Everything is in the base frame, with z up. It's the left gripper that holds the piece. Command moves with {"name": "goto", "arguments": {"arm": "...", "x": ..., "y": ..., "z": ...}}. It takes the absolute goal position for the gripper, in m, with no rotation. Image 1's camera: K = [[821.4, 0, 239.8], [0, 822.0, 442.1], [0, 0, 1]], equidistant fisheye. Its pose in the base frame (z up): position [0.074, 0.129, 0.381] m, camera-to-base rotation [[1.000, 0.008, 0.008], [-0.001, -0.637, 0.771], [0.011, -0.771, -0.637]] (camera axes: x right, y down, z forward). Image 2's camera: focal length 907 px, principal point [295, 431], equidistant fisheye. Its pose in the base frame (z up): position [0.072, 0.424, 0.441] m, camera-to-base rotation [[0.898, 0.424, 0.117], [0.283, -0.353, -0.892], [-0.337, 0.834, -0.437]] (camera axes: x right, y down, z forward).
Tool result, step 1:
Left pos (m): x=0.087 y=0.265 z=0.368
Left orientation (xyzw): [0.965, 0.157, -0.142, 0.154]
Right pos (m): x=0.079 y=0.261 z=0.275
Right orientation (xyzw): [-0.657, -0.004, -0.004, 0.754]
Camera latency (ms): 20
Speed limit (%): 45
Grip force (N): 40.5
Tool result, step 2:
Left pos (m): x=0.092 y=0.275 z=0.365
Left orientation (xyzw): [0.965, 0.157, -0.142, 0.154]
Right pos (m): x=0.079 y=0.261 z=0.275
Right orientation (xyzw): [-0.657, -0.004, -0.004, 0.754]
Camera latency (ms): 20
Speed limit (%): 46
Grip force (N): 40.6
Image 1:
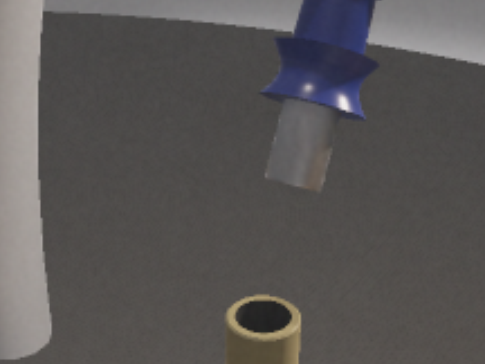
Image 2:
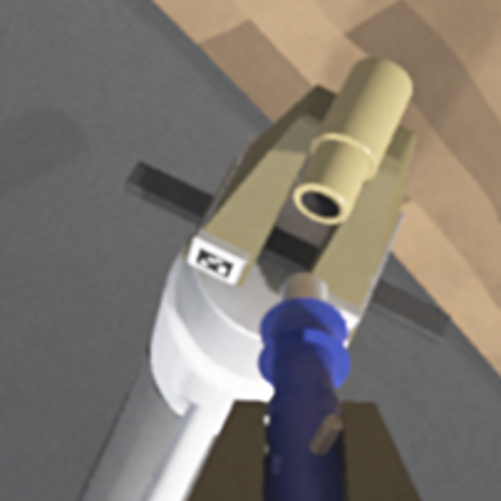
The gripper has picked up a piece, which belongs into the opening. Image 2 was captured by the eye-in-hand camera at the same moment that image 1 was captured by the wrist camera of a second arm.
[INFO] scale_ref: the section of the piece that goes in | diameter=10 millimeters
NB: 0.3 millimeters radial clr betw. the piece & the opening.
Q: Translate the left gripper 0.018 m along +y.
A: {"name": "goto", "arguments": {"arm": "left", "x": 0.092, "y": 0.293, "z": 0.365}}

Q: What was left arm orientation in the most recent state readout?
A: [0.965, 0.157, -0.142, 0.154]
